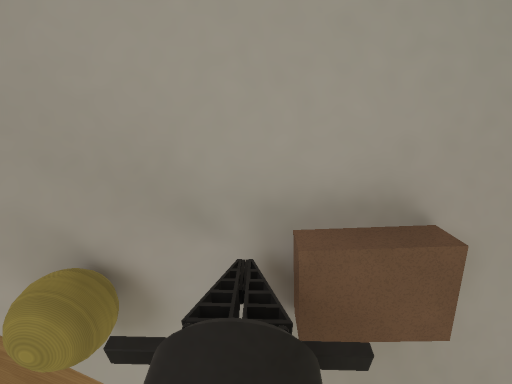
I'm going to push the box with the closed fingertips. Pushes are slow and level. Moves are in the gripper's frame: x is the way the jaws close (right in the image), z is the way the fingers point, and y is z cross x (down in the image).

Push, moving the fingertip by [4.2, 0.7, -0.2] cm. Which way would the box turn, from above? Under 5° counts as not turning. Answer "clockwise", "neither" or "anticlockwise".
neither
